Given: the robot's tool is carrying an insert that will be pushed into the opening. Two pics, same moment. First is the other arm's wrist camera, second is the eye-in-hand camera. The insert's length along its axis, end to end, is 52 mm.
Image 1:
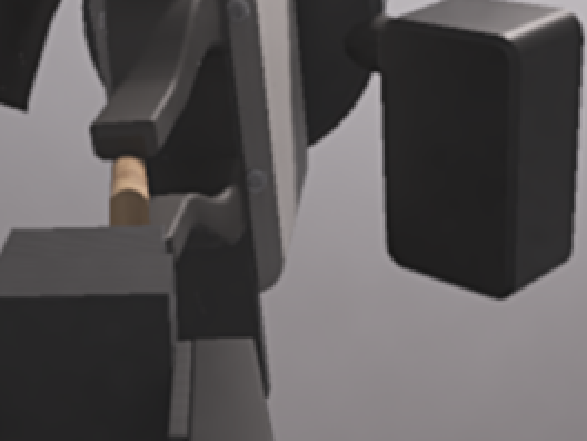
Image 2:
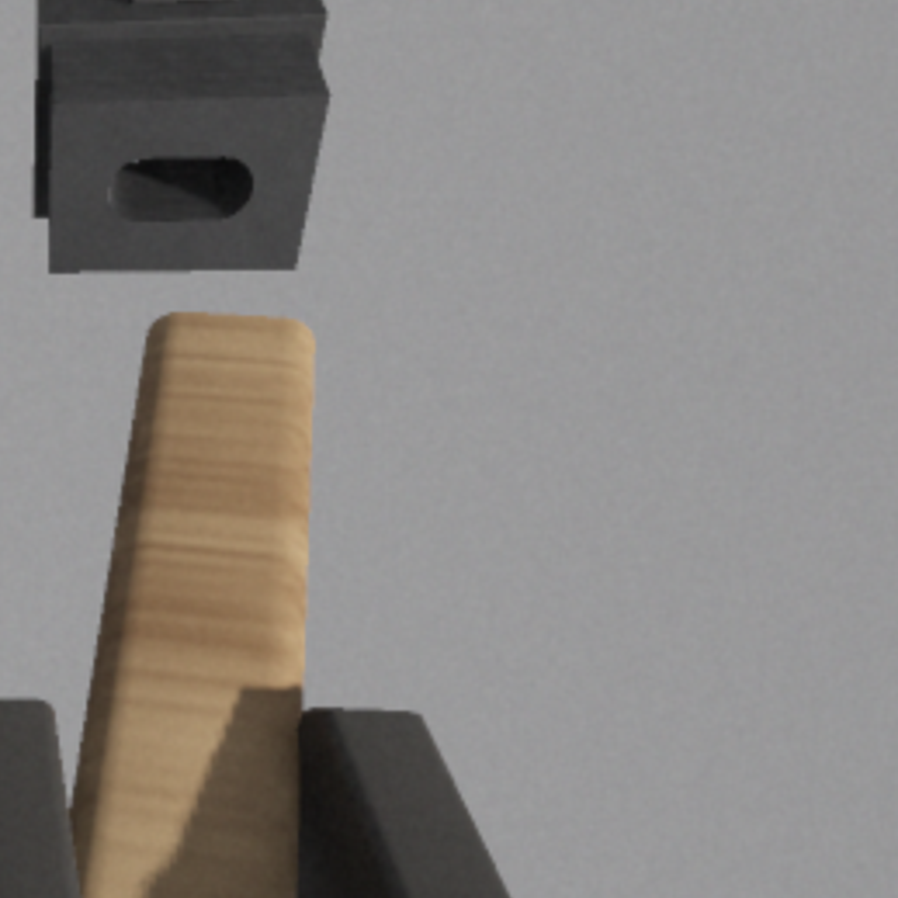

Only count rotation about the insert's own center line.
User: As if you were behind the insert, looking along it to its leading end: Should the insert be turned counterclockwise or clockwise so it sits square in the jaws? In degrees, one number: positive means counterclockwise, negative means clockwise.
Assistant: -7
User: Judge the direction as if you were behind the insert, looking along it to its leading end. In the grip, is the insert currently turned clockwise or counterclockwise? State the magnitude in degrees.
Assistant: counterclockwise, 7 degrees
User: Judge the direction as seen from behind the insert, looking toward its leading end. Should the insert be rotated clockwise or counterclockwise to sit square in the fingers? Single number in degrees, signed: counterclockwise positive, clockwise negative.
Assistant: -7
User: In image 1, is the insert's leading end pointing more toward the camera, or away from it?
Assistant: toward
